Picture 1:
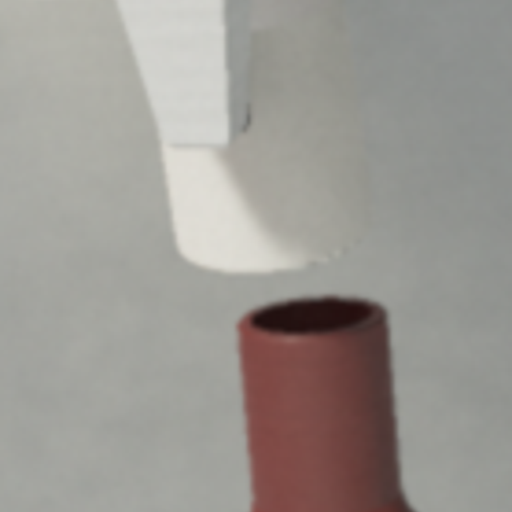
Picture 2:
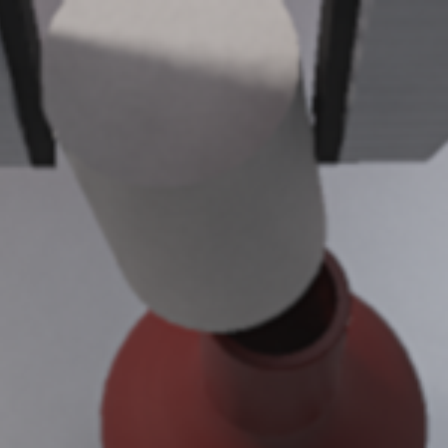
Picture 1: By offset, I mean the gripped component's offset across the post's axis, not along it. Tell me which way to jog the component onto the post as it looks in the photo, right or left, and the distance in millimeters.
Right, 2.6 millimeters

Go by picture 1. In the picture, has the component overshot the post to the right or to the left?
It has overshot to the left.

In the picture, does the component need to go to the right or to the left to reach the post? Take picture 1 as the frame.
It needs to go to the right.

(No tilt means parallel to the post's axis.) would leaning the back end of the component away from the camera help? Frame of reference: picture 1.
yes

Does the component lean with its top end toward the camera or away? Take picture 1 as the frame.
toward

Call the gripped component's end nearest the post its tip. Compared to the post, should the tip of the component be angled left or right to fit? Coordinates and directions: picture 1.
Left.

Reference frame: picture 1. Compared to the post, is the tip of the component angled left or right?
Right.

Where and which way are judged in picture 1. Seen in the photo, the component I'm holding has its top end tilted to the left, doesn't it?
Yes

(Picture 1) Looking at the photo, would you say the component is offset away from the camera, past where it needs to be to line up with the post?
No

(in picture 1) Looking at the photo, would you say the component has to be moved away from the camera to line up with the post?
Yes
